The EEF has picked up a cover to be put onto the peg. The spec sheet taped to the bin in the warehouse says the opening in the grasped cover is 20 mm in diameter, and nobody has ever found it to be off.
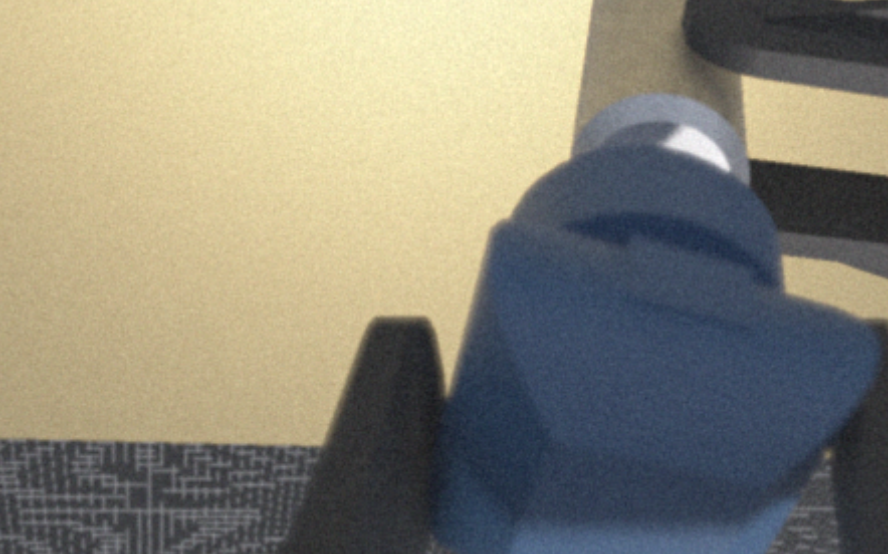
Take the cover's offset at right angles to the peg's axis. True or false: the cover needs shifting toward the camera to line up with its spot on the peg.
False

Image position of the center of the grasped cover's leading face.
[642, 266]

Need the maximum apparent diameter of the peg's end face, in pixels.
146 px

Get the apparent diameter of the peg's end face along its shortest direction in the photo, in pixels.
125 px

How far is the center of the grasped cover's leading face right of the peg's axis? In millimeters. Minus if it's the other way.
-1.3

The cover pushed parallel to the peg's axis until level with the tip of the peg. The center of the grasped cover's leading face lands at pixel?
[647, 151]

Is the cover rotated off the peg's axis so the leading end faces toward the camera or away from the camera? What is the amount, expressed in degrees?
0°

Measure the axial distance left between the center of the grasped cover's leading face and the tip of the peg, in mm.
20.2 mm

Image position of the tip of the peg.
[658, 187]
